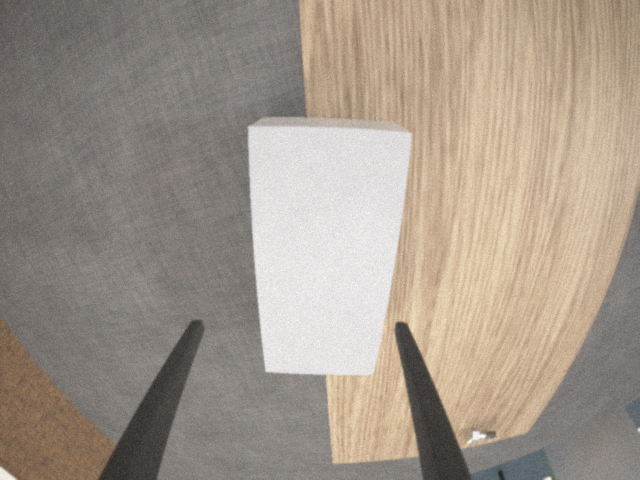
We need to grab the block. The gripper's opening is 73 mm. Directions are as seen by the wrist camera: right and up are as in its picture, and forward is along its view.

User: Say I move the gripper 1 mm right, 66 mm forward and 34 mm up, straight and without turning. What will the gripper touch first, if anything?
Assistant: The block

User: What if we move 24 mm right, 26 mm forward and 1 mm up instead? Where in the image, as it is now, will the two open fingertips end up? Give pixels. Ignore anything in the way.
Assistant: (272, 311) and (431, 308)

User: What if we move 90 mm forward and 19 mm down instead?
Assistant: (251, 318) and (363, 318)

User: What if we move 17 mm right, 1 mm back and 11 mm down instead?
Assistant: (247, 354) and (436, 351)

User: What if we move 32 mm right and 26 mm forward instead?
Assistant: (291, 312) and (447, 309)

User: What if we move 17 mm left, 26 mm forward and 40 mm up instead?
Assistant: (187, 224) and (346, 222)

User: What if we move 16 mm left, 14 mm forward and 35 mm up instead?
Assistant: (178, 235) and (349, 234)
